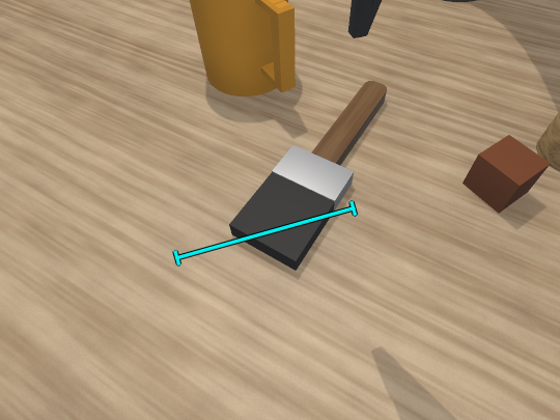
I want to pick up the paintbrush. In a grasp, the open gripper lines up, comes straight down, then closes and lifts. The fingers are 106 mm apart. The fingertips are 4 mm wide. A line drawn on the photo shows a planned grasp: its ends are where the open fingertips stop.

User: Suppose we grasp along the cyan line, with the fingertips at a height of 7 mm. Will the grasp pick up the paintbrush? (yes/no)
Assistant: no
